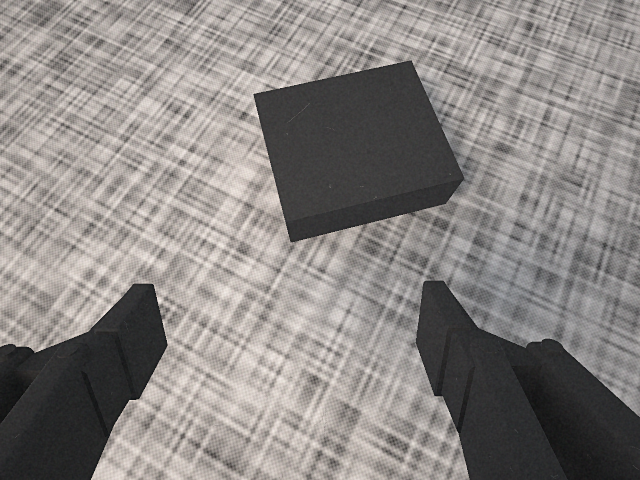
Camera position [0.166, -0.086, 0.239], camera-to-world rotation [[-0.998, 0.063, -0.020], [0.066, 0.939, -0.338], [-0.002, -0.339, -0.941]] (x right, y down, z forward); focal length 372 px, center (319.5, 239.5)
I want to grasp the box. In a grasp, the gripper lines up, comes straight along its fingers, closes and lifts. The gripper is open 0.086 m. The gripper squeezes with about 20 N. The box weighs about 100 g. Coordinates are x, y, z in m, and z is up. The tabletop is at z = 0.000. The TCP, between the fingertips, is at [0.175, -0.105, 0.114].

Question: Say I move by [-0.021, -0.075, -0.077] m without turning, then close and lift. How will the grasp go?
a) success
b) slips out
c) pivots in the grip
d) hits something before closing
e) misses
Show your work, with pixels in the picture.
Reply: Open fingertips: [259, 206] and [403, 204]
Their height above the table: 0.037 m
Way in: clear.
The fingers overlap it by 0.007 m from their tips.
They meet a corner or a slope.
That's too steep for friction to hold.
Answer: b
